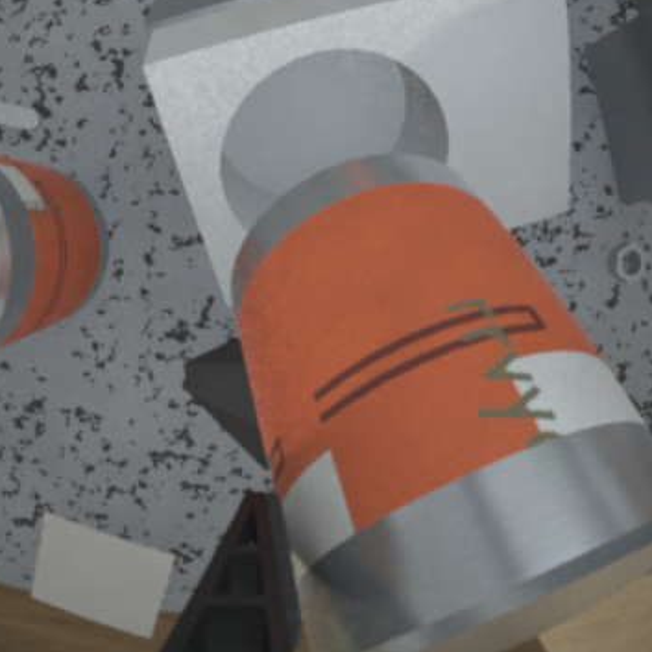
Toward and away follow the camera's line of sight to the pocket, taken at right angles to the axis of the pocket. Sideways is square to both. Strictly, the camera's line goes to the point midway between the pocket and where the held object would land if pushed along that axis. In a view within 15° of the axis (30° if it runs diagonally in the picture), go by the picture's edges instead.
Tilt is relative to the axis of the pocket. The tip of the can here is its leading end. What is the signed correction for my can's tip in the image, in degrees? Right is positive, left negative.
2°
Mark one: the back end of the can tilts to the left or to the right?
right
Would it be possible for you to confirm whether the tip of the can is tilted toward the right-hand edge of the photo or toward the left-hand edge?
It is tilted toward the left-hand edge.
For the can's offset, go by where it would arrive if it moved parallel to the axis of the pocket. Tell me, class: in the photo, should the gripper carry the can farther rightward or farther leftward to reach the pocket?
It should carry it farther rightward.
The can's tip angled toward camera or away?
toward
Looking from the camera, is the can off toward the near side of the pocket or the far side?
Far side
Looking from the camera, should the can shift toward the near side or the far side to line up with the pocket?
Near side
